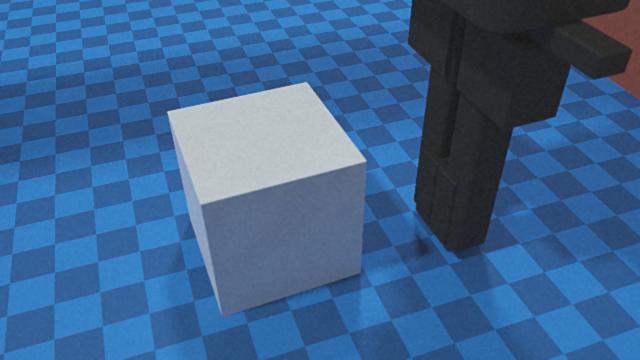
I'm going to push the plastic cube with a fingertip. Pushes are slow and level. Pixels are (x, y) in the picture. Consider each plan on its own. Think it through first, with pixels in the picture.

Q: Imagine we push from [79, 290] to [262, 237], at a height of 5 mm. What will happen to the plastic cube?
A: Center of mass: [266, 194]
The line of the push goes through the center of mass.
That leaves almost no lever to turn it.
Answer: It slides along with almost no turn.

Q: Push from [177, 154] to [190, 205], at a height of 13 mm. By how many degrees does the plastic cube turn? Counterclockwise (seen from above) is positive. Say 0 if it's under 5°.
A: Center of mass: [266, 194]
Looking along the push, its line passes 24 mm right of the center of mass.
Pushing on the right turns it counterclockwise.
Answer: 26

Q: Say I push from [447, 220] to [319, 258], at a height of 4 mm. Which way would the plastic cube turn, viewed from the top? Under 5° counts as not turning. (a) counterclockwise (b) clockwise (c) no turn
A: Center of mass: [266, 194]
Looking along the push, its line passes 16 mm left of the center of mass.
Pushing on the left turns it clockwise.
Answer: b
